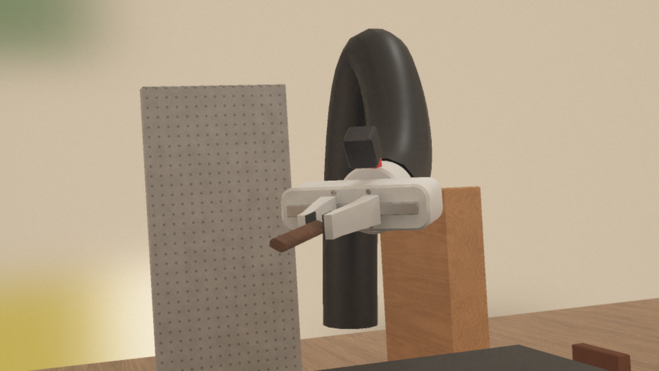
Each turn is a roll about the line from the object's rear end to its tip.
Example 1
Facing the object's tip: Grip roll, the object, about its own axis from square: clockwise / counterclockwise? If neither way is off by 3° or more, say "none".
clockwise

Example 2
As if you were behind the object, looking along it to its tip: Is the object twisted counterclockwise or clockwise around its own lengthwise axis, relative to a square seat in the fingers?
counterclockwise

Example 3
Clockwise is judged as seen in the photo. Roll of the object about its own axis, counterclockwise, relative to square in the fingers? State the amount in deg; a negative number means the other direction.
-28

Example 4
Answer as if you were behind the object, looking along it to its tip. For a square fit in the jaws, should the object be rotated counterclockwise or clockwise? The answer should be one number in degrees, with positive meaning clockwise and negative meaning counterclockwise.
+28
